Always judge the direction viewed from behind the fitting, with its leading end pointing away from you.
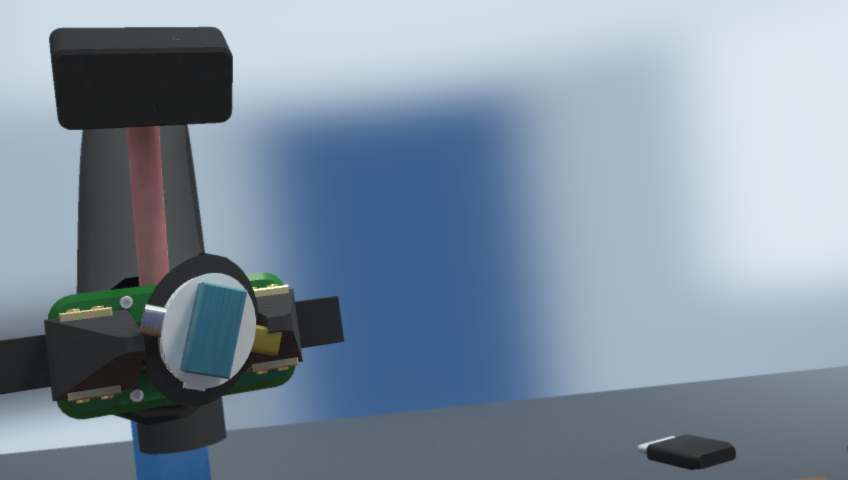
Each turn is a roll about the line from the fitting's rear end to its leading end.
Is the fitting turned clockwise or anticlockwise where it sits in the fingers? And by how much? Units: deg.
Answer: 18° anticlockwise
